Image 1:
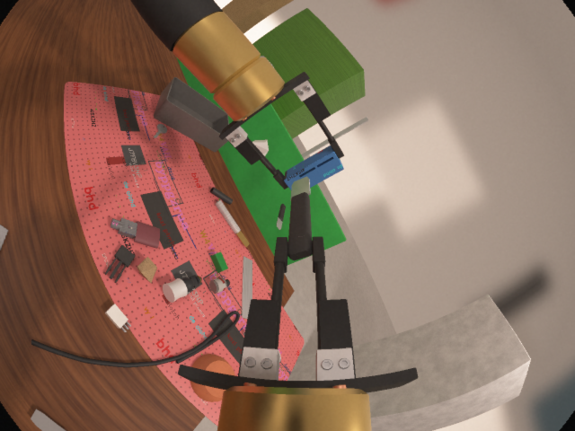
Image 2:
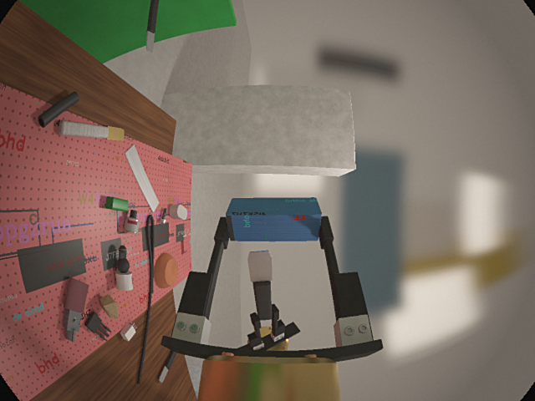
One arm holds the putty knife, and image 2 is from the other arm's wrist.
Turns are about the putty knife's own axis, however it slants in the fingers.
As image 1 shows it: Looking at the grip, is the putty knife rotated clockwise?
No

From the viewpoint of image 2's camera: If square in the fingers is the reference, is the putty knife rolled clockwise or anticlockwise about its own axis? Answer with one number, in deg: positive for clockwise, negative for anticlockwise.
23.3

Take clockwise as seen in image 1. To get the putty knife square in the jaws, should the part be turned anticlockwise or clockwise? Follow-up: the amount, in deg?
Clockwise, 23.3°
